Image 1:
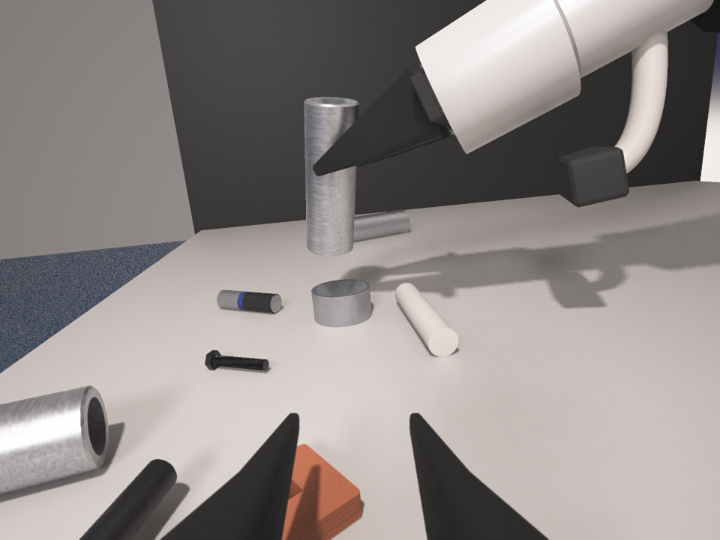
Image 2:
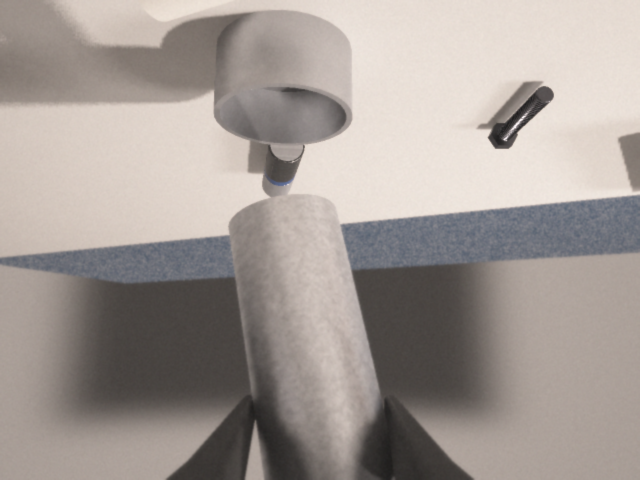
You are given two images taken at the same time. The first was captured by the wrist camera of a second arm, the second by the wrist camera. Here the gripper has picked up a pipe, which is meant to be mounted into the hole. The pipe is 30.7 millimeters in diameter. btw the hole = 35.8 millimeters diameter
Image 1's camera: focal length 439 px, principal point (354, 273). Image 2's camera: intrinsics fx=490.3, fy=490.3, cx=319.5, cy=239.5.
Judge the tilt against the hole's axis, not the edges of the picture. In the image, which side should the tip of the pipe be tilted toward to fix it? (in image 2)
Right
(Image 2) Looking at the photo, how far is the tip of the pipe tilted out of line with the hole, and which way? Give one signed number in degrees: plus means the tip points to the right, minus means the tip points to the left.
-10°
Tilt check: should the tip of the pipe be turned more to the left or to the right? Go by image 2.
right
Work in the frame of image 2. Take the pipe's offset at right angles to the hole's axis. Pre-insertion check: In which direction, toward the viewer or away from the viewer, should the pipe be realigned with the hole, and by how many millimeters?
Toward the viewer, 4.4 mm
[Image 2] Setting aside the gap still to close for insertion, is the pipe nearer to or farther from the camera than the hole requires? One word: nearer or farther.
farther
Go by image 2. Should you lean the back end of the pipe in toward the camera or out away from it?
away
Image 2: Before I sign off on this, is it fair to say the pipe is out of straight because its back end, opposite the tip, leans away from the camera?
No
